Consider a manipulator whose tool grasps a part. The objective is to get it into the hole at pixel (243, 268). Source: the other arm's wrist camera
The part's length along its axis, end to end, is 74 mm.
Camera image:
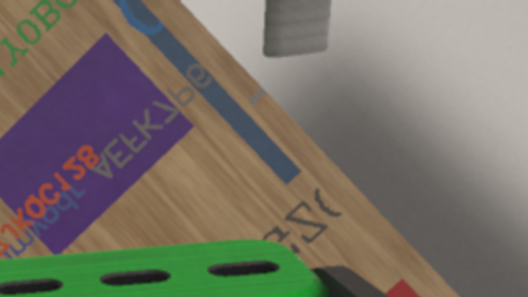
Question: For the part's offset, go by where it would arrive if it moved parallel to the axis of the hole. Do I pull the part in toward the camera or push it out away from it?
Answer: Pull it in toward the camera, 7.2 mm.
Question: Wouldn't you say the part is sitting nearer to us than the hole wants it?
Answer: No
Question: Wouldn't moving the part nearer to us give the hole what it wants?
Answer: Yes
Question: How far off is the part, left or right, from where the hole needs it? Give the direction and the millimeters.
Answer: 4.6 mm right
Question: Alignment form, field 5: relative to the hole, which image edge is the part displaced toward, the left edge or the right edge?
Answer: Right edge
